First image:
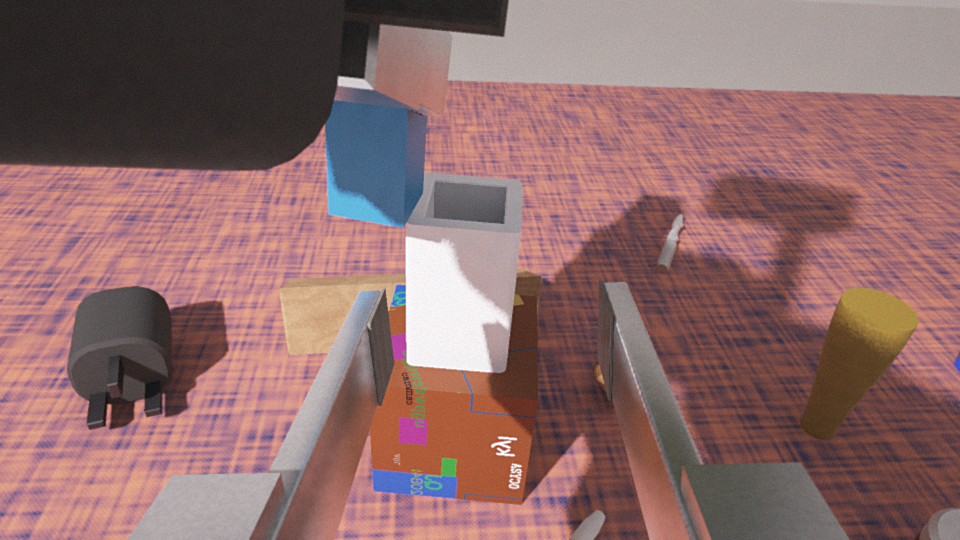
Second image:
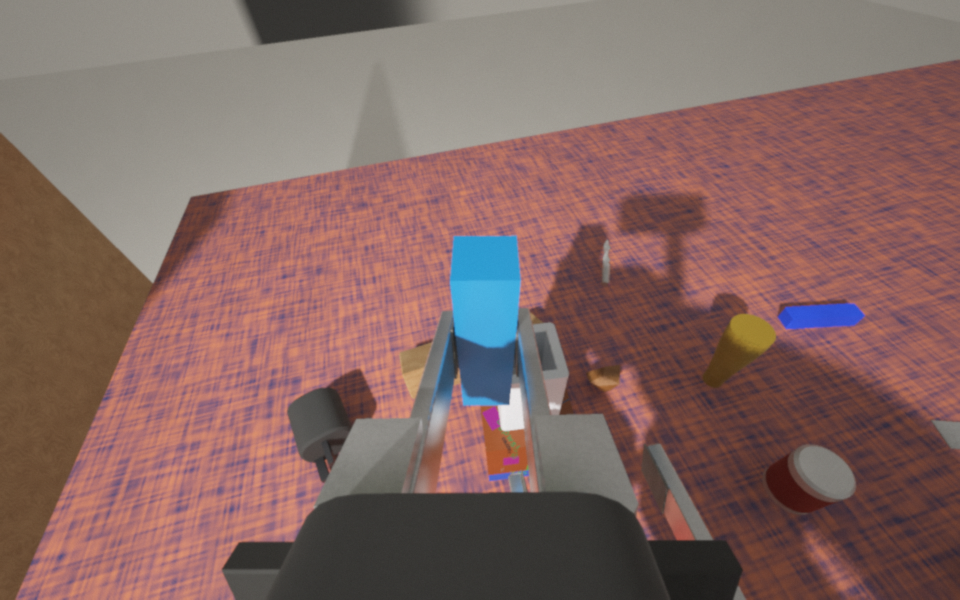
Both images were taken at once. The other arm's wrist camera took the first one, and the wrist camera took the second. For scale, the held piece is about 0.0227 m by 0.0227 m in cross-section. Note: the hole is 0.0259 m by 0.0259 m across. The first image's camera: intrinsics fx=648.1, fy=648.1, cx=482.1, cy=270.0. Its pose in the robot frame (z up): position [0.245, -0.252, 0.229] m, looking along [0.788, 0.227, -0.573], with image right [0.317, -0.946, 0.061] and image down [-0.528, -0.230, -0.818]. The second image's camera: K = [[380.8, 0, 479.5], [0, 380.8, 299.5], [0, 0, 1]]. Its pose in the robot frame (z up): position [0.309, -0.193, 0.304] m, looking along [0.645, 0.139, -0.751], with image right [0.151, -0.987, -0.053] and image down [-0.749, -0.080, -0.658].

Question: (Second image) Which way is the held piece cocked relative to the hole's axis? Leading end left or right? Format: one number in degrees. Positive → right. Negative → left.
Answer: -2
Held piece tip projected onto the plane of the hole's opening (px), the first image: x=378, y=226
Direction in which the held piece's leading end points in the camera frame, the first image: [-0.10, 0.82, 0.56]
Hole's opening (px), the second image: x=528, y=351
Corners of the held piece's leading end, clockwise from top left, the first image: x=354, y=181, x=423, y=193, x=403, y=227, x=328, y=214
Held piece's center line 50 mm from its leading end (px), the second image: x=485, y=322

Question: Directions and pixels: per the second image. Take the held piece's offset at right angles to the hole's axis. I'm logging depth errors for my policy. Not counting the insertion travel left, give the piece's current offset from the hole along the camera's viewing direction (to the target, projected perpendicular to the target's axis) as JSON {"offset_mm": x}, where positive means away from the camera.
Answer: {"offset_mm": -26}

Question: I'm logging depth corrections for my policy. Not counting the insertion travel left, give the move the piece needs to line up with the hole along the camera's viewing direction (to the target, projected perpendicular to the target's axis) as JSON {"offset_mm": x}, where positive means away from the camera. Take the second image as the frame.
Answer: {"offset_mm": 26}
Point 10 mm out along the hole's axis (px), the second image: x=529, y=341
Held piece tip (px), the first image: x=377, y=203
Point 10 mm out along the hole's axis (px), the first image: x=469, y=174
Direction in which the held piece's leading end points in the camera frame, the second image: [0.02, 0.67, 0.74]
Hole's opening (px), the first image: x=467, y=200

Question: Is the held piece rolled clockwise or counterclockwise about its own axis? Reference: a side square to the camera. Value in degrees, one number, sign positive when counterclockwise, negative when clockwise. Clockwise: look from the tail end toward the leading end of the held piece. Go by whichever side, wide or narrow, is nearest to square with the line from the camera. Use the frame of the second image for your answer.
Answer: 0

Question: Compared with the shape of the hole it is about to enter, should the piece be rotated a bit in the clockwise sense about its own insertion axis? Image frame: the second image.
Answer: No

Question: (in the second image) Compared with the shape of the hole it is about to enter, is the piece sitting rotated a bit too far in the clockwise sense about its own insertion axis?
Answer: Yes
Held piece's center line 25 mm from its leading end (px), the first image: x=378, y=126
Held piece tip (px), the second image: x=486, y=384
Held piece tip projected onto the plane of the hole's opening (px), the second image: x=486, y=392
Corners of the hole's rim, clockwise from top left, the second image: x=502, y=336, x=546, y=330, x=556, y=368, x=509, y=374

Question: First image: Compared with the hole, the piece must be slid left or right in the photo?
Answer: Right

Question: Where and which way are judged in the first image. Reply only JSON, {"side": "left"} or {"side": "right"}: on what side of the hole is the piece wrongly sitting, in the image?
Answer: {"side": "left"}

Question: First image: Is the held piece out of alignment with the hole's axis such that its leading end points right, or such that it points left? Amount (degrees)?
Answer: Left, 2°

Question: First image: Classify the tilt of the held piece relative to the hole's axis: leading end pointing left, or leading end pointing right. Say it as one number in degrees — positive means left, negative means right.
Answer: 2
